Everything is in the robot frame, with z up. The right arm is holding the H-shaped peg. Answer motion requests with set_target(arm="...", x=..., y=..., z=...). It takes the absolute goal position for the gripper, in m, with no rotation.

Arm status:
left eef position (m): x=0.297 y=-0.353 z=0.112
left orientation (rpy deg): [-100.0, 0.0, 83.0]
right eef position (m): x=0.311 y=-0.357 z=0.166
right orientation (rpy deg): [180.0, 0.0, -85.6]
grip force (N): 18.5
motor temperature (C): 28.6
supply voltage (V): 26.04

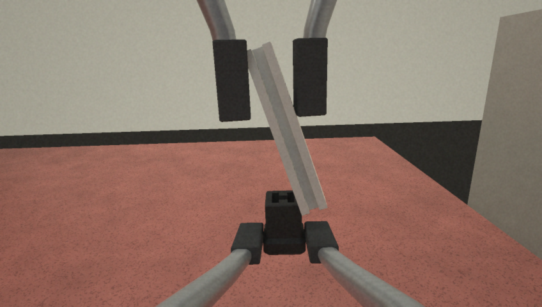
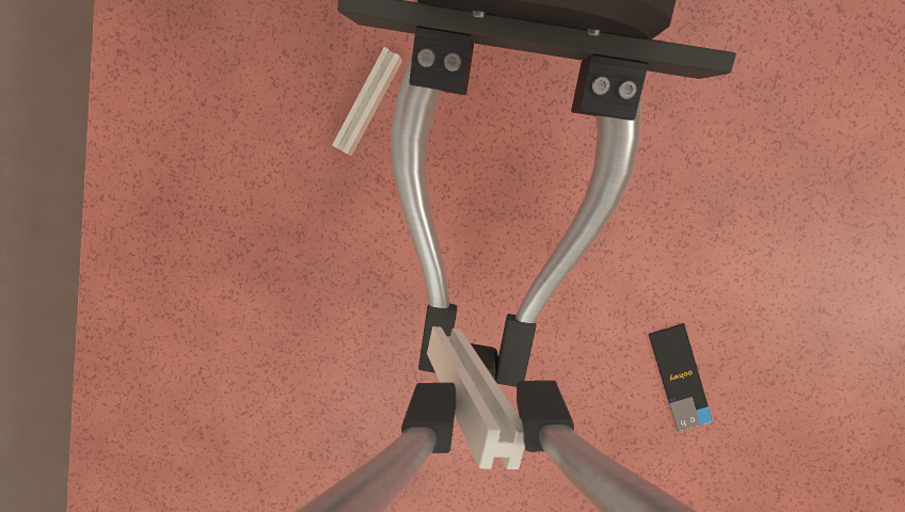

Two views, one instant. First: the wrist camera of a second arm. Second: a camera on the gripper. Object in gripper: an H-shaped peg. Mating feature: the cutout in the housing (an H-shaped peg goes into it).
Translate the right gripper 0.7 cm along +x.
set_target(arm="right", x=0.318, y=-0.357, z=0.166)
